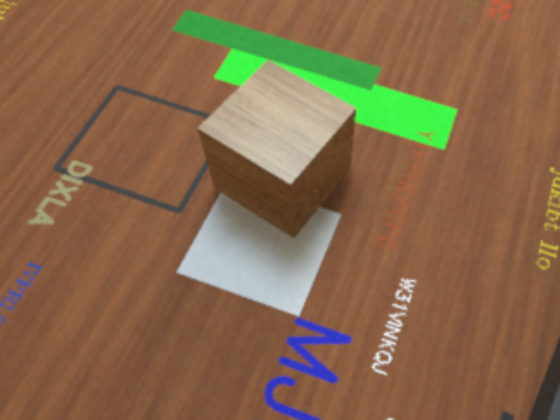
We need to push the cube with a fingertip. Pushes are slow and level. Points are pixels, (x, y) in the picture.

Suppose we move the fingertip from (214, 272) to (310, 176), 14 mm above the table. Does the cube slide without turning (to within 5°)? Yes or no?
No
